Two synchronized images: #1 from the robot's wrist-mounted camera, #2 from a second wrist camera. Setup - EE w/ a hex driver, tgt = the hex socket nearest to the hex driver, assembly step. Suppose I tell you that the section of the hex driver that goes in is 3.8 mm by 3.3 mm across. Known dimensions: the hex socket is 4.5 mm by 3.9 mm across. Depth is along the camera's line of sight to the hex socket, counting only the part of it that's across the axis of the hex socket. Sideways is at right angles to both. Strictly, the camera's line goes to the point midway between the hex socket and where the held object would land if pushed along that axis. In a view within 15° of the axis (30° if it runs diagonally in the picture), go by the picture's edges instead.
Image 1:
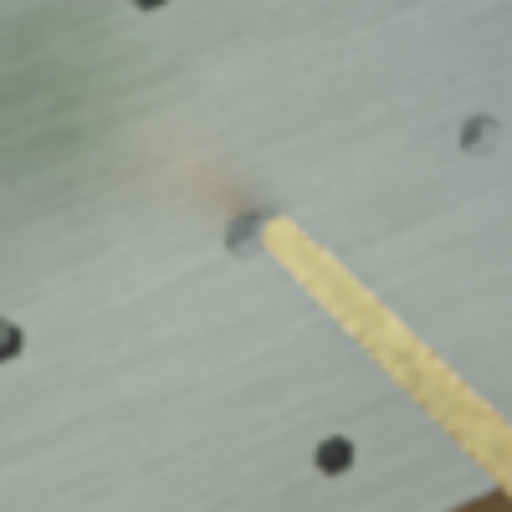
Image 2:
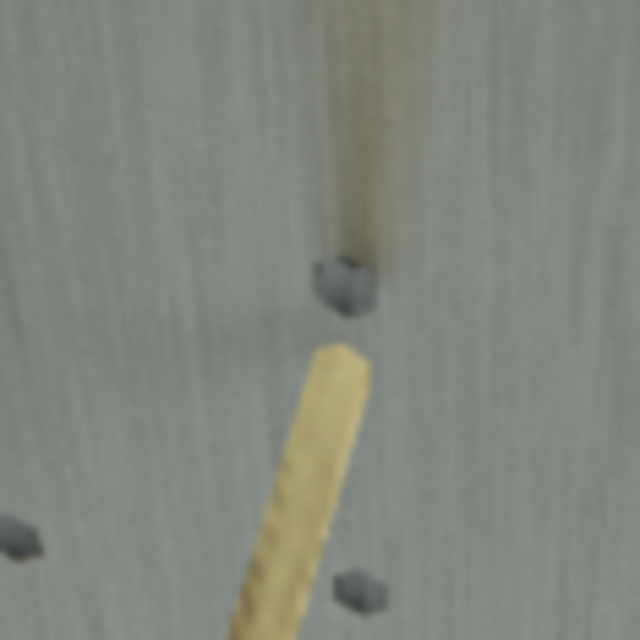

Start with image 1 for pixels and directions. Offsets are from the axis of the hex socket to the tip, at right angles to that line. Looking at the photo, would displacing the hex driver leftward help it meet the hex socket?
Yes
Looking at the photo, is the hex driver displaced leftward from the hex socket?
No
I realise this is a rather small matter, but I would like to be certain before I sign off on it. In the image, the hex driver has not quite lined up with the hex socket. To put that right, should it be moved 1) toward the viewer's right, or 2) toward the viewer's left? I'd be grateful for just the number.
2
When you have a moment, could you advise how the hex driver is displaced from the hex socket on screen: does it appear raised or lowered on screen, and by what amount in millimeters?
Raised, 1 mm
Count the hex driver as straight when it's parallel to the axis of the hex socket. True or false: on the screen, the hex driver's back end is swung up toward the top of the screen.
False
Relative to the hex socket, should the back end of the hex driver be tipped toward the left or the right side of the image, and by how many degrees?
Toward the left side, 2 degrees
